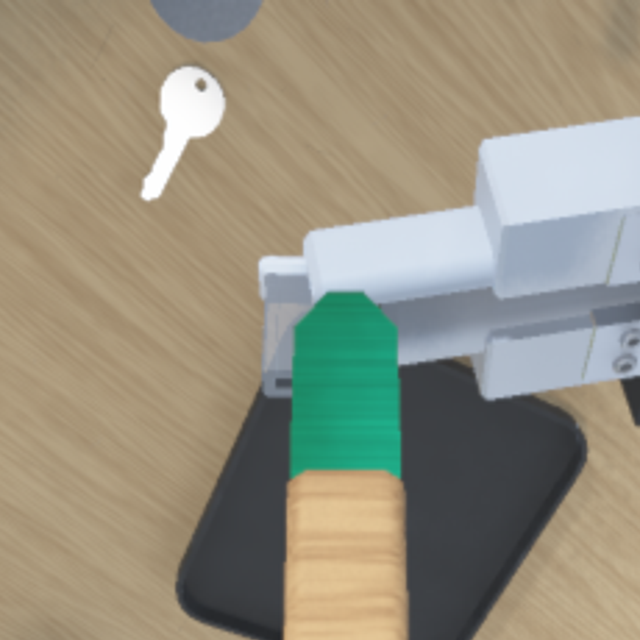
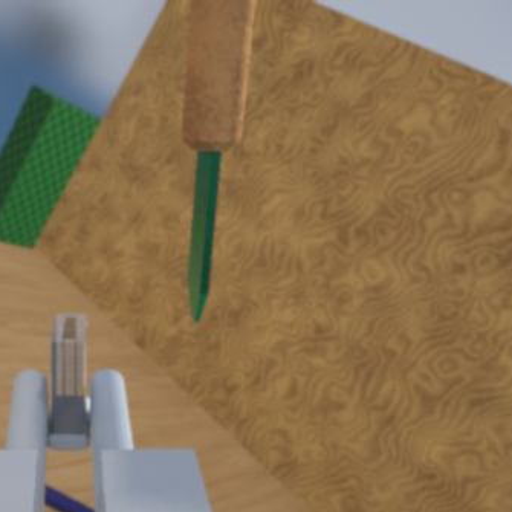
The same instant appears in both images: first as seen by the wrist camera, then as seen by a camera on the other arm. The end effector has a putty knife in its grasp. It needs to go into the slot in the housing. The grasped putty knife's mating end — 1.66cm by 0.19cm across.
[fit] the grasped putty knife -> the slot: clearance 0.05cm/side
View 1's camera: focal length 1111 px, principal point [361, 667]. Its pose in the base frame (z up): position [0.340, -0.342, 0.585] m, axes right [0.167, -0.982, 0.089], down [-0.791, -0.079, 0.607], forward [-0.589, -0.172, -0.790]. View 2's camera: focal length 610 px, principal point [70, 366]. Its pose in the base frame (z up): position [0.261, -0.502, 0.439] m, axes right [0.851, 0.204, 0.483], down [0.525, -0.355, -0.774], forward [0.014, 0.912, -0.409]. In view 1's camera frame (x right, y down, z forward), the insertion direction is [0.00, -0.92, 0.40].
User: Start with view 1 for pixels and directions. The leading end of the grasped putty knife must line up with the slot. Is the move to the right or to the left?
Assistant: Left
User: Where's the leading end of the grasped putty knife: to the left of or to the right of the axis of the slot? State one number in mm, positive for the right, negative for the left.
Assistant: 3.8
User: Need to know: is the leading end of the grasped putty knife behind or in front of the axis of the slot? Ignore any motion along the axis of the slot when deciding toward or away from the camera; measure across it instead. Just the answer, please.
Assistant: In front
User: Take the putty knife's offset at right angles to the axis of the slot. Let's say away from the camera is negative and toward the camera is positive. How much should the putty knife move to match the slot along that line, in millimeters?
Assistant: -28.7 mm
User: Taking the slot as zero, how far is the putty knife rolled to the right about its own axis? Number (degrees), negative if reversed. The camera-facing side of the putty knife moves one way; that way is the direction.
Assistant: -0.3
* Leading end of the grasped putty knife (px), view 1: [345, 292]
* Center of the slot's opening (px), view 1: [321, 384]
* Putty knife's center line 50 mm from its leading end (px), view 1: [346, 561]
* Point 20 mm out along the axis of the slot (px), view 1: [319, 474]
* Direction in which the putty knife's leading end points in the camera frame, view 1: [-0.01, -0.92, 0.40]
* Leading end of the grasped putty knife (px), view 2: [194, 318]
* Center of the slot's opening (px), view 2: [69, 327]
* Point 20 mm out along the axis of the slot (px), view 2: [70, 243]
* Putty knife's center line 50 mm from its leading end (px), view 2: [215, 77]
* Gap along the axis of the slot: 3.8 mm
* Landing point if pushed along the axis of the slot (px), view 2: [193, 334]
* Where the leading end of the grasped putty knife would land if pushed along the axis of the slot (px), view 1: [345, 274]
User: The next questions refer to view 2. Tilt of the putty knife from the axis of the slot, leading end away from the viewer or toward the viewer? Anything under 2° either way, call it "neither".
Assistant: neither
